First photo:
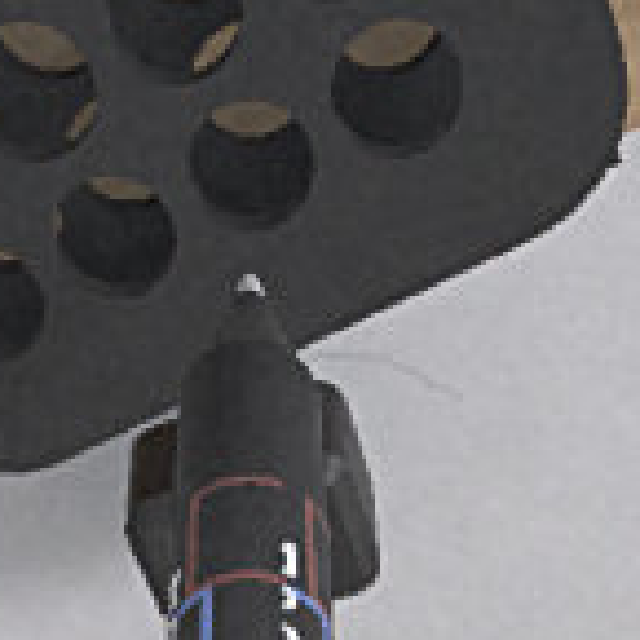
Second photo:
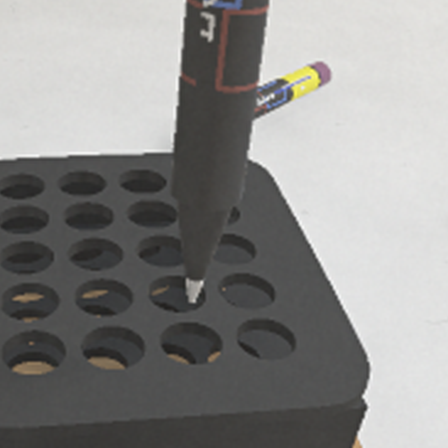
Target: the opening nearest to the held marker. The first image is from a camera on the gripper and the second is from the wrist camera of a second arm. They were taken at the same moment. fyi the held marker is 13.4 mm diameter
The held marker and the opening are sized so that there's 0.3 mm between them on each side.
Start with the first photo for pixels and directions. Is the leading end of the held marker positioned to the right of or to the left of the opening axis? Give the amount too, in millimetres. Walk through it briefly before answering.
Leading end at (249, 279), opening at (250, 168)
Gap along the axis ≈ 15.3 mm
Pushed straight in, it lands at (249, 213)
Its miss has a component of 1.5 px to the left
Scale that way ≈ 9.09 px/mm
Offset = 1.5 / 9.09 = 0.2 mm
Final answer: left, 0.2 mm
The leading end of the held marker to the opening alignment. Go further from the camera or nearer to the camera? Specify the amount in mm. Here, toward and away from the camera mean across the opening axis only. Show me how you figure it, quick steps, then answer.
The first photo: leading end at (249, 279), opening at (250, 168)
The second photo: leading end at (191, 300), opening at (191, 342)
Let g be the gap along the axis, d the offset away from the first photo's camera, and s the offset to the right in the first photo
s ≈ -0.2 mm
In the first photo it looks 10.5 mm out along the axis: 0.39 g + 0.92 d = 10.5
In the second photo it looks 8.3 mm out along the axis: 0.75 g - 0.65 d - 0.12 s = 8.3
Solving: g = 15.3 mm, d = 4.9 mm
Final answer: nearer, 4.9 mm
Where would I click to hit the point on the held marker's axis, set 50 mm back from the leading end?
(249, 557)
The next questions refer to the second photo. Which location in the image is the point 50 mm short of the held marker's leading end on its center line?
(220, 67)
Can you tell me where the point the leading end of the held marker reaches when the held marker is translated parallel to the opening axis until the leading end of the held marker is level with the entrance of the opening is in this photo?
(184, 356)
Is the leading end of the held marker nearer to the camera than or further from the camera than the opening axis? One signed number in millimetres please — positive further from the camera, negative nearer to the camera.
-4.8
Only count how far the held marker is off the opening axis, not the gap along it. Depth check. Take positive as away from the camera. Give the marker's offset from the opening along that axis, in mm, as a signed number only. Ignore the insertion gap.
-4.8
